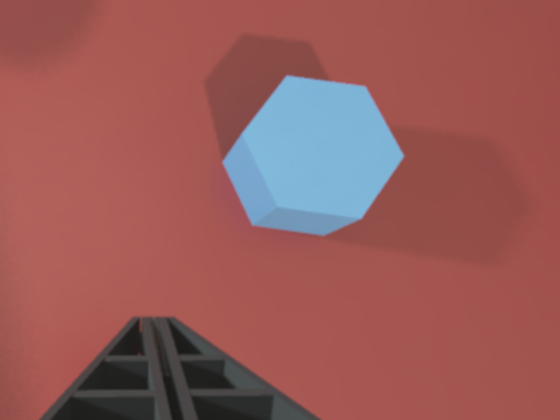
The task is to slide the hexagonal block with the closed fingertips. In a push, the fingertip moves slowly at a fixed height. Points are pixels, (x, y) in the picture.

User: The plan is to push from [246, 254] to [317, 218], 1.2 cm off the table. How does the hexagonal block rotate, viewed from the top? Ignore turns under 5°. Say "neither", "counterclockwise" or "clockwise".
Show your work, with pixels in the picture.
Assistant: In the picture, it goes mostly right.
The center of mass is at [306, 159]. Projected to the push's height, it's at [300, 164].
The push's line passes below the center of mass.
Pushing right, below the center of mass, turns it counterclockwise.
Answer: counterclockwise
